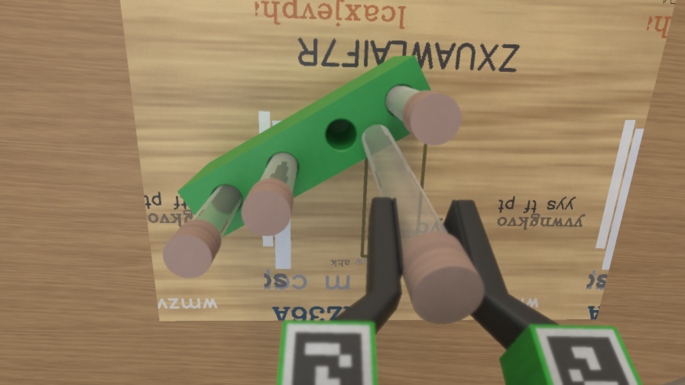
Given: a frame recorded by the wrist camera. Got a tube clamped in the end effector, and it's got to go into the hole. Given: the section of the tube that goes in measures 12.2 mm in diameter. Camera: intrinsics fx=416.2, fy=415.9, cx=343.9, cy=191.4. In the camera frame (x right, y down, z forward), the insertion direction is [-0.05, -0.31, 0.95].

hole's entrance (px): (341, 135)
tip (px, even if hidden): (376, 138)
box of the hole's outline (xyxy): [325, 119, 356, 150]
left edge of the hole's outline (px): (325, 135)
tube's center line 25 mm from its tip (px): (386, 160)
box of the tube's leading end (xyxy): [363, 125, 389, 150]
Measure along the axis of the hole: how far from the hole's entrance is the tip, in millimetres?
Can't tell exactly from nearly end-on: roughly 1 to 19 mm. A look from the side would help.
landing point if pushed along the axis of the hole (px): (375, 136)
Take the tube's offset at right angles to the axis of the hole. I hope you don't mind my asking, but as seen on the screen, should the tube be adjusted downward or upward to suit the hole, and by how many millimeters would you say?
Upward, 0.8 mm
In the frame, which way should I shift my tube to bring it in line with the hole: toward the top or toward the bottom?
top
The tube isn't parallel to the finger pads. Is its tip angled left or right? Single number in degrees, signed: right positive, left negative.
-3
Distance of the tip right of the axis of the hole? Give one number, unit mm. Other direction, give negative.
14.2
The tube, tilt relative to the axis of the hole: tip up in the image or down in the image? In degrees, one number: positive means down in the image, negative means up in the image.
-8
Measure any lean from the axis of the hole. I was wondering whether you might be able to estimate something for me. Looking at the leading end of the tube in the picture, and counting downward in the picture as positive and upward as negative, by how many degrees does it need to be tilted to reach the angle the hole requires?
+8°
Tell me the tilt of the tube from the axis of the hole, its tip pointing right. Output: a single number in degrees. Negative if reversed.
-2
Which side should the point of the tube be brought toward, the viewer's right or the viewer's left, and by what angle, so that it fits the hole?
The viewer's right, 2°
